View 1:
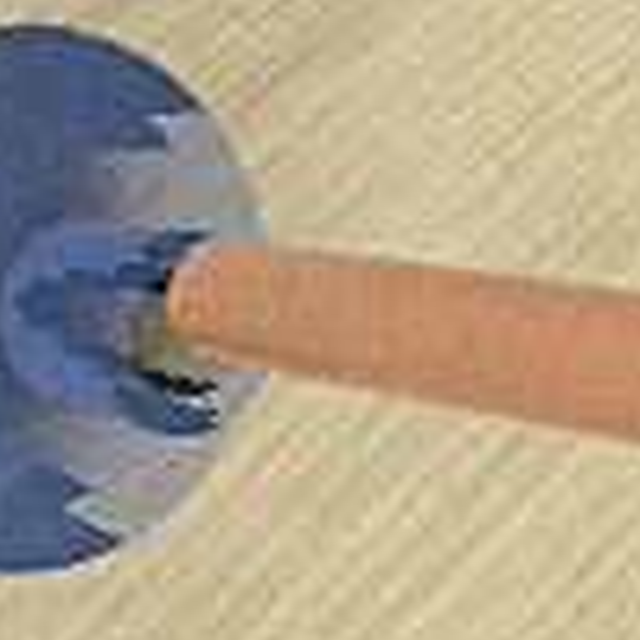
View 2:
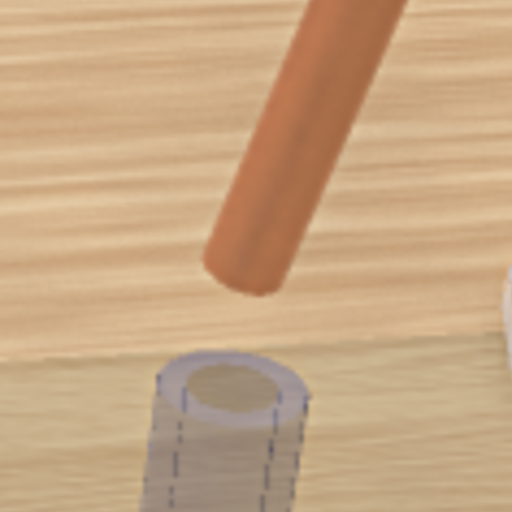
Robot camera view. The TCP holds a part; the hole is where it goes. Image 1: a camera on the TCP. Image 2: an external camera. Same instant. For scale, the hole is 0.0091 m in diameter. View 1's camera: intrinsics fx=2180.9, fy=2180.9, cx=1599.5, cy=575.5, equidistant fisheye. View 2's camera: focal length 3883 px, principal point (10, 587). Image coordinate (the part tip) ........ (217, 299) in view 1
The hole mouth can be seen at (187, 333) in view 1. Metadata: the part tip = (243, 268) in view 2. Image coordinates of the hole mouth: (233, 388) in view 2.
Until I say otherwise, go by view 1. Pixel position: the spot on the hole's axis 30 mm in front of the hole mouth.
(340, 365)

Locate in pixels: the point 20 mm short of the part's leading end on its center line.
(391, 327)

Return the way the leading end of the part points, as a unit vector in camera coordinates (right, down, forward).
[-0.93, -0.17, 0.33]

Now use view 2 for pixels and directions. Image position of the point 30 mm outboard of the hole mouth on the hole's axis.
(273, 107)

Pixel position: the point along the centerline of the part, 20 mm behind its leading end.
(315, 100)

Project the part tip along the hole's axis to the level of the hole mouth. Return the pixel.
(228, 370)

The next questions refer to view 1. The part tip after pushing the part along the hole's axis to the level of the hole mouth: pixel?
(167, 291)

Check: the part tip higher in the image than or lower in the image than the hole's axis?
Higher

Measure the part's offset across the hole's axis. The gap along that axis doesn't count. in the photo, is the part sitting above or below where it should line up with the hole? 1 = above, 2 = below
1

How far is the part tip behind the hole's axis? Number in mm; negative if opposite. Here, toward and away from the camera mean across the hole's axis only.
-2

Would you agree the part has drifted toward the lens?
Yes

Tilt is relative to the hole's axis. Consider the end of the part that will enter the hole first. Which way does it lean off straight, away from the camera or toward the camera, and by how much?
Toward the camera, 14°
